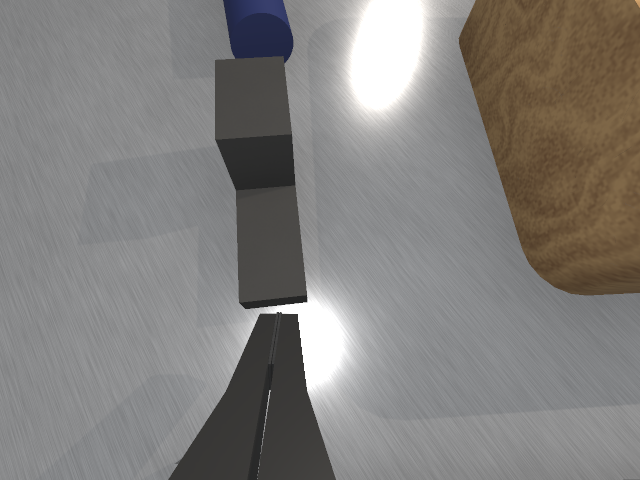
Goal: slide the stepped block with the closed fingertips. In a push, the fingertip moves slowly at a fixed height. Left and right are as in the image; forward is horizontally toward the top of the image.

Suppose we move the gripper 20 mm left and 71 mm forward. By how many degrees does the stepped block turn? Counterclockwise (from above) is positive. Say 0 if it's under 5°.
-9

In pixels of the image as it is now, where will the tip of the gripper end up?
(240, 153)

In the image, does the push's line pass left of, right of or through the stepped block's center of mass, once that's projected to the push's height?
Left of it
